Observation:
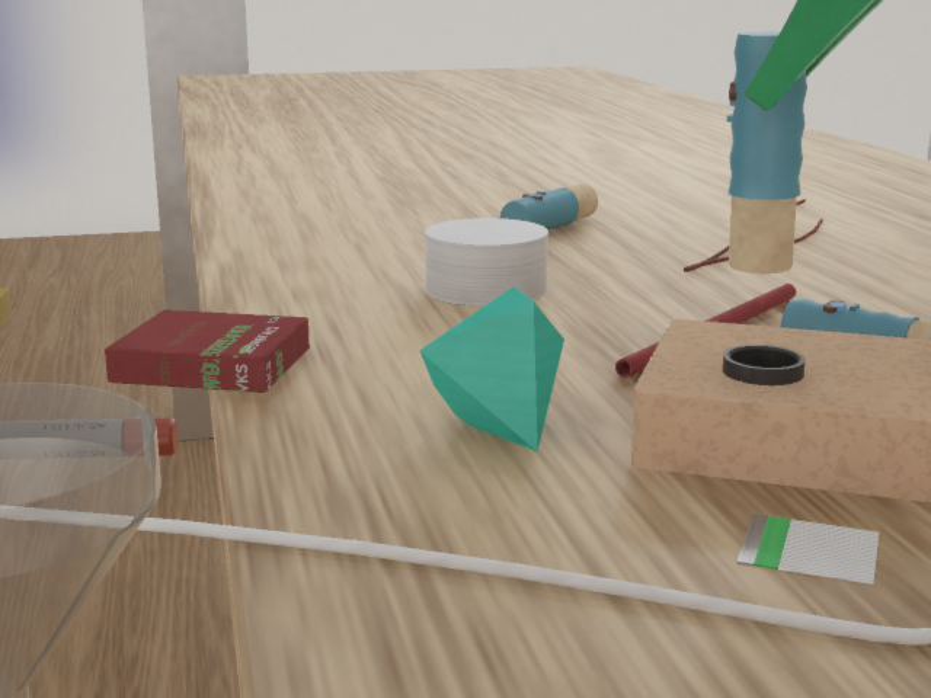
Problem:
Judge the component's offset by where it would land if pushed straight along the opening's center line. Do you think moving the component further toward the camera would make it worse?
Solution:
No
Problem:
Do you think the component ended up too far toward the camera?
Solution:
No
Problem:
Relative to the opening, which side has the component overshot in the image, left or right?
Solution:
Left
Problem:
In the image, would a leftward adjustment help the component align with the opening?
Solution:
No
